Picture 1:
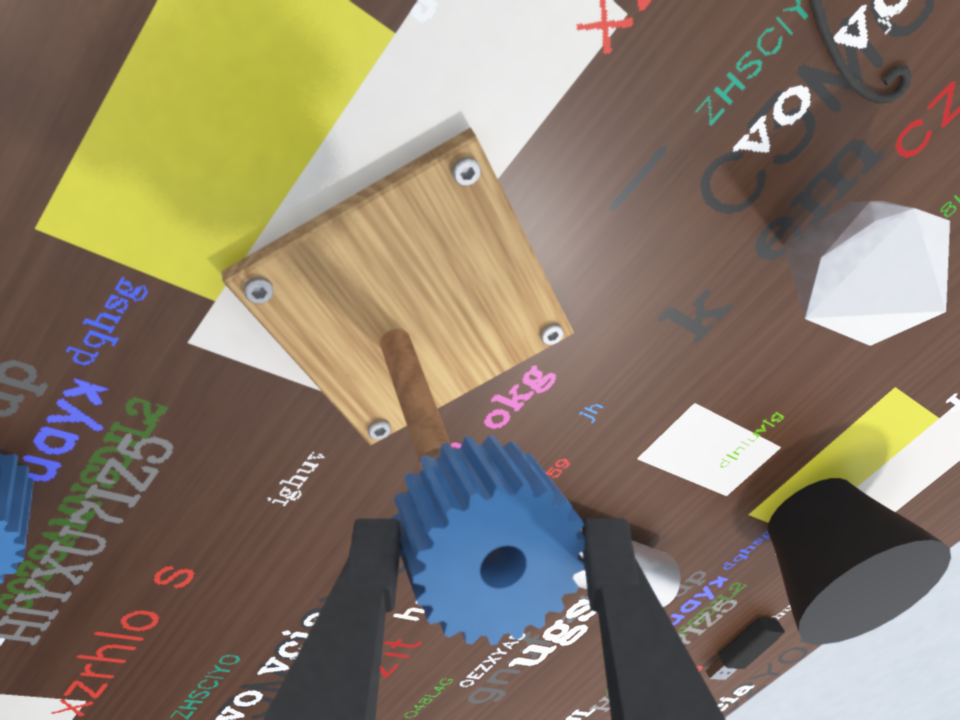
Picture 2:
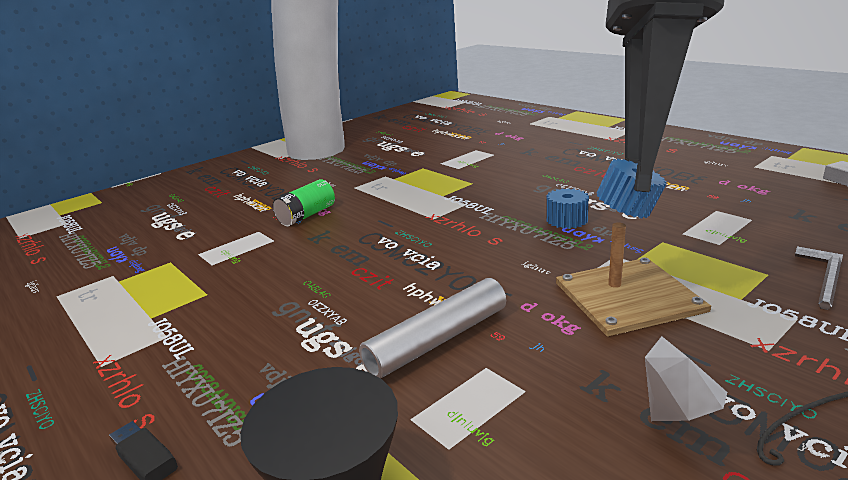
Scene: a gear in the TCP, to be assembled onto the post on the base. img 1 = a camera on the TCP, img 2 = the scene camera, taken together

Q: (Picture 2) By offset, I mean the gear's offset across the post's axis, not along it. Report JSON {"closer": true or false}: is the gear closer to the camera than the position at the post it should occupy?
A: {"closer": true}
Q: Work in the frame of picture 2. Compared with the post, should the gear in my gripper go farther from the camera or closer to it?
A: It should go farther from the camera.
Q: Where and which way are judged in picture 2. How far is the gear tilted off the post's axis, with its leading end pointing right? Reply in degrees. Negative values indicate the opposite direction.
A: -21
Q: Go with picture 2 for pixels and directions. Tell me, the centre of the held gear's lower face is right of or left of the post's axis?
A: right
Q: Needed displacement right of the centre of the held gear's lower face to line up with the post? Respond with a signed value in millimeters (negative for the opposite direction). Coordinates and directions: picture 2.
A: -1
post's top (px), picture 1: [437, 460]
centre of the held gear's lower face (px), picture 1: [471, 509]
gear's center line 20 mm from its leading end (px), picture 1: [501, 564]
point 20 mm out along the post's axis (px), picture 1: [463, 533]
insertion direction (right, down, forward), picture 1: [-0.29, -0.63, 0.72]
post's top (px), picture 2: [619, 225]
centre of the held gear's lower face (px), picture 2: [622, 203]
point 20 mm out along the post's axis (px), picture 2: [621, 194]
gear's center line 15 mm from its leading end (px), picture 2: [634, 181]
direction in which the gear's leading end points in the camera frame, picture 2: [-0.28, 0.83, 0.48]
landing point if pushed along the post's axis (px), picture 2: [621, 227]
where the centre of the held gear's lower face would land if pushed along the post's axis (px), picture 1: [451, 455]
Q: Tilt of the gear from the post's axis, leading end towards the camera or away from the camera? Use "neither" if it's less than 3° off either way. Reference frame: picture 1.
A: away
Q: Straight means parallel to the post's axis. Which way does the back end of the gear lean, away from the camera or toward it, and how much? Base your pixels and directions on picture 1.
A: Toward the camera, 21 degrees.
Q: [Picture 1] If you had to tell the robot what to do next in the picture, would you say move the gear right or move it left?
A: I'd say move it left.
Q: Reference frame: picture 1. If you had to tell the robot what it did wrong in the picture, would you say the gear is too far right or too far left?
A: I'd say it's too far right.
